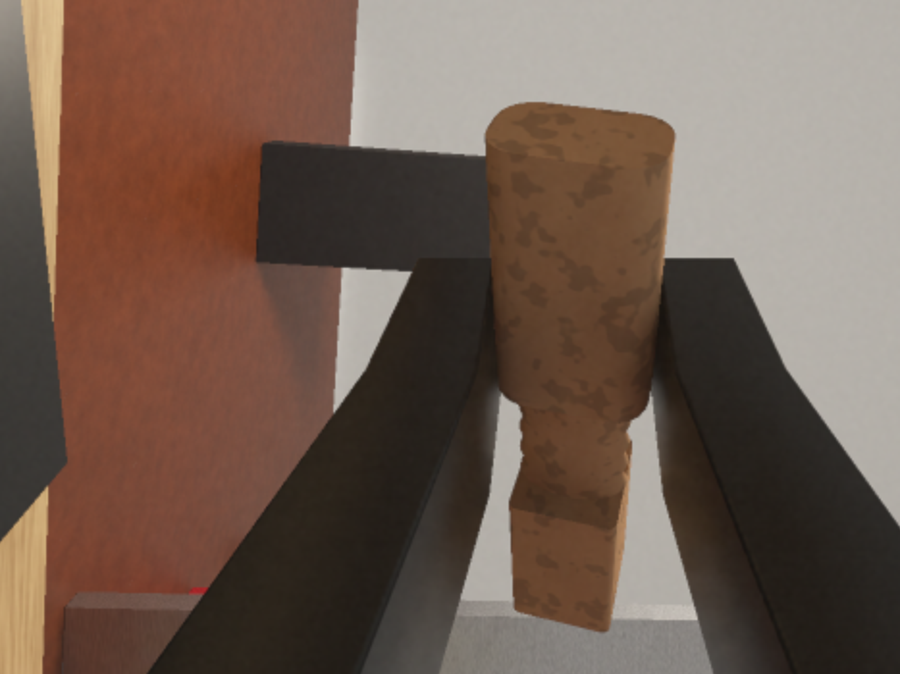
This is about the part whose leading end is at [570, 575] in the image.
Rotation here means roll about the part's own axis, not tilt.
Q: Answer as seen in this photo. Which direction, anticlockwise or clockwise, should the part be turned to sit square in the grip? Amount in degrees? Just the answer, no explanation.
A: anticlockwise, 13°
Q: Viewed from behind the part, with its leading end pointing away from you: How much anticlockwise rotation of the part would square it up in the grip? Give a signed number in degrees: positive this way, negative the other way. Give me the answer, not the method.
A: 13
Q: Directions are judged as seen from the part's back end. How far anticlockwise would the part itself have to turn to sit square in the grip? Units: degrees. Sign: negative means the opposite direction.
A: 13
